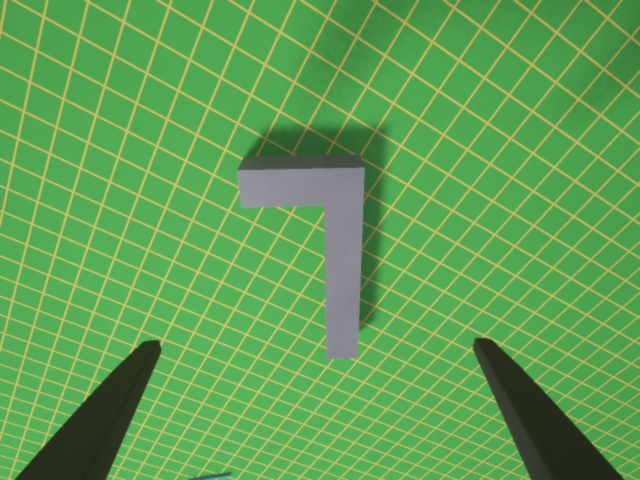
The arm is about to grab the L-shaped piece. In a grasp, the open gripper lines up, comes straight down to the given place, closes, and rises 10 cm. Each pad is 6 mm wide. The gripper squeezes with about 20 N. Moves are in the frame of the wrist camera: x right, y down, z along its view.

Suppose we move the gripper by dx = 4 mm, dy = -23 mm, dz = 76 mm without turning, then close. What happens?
It's held firmly, and lifts cleanly.

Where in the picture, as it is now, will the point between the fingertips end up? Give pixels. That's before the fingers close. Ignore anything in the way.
(326, 264)
